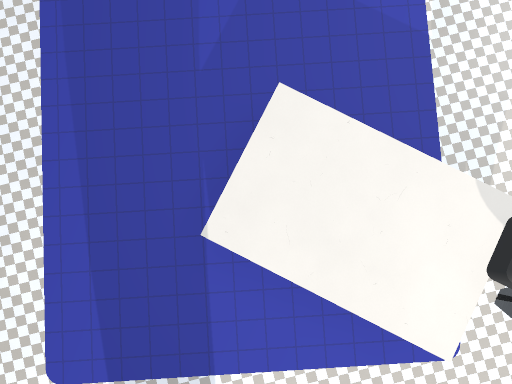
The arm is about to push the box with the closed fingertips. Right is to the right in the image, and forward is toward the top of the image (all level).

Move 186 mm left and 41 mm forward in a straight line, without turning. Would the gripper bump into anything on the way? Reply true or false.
true
